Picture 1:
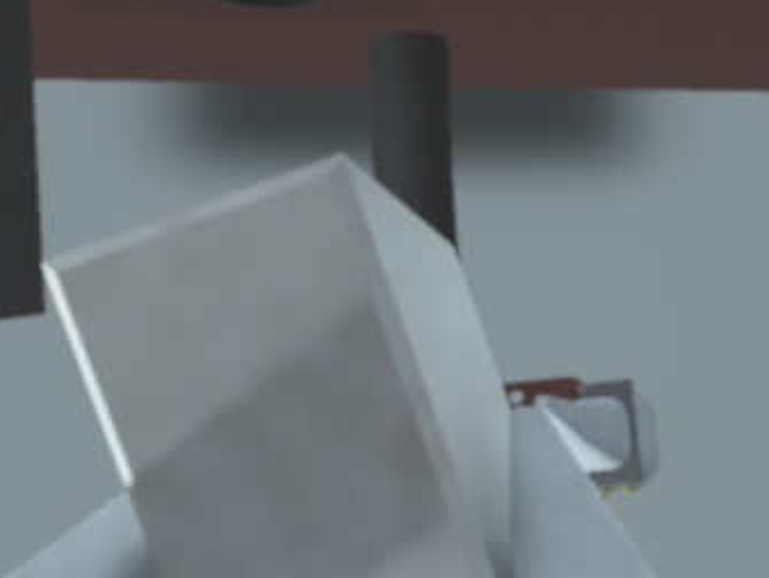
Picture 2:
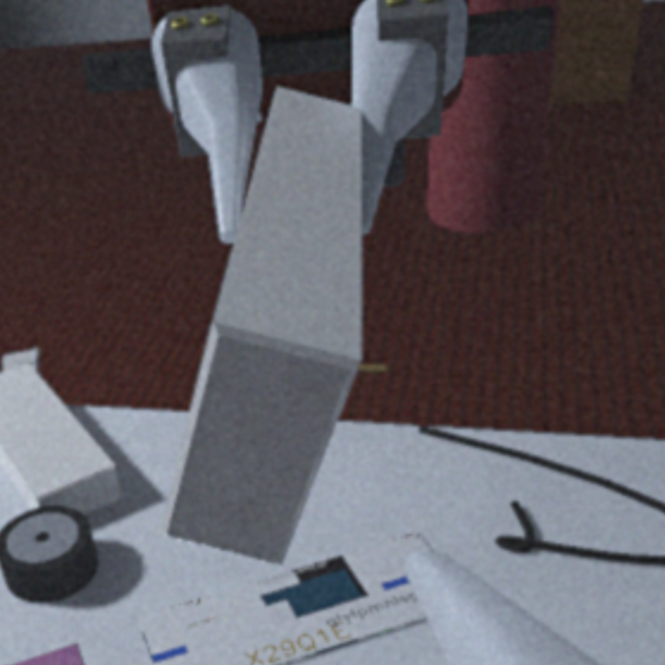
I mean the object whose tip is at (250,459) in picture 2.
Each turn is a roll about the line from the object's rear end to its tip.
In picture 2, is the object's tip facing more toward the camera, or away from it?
Toward
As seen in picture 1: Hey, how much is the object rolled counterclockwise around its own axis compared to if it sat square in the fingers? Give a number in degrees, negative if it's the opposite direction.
19
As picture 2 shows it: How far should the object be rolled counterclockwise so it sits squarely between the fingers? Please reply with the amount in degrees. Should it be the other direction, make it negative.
19
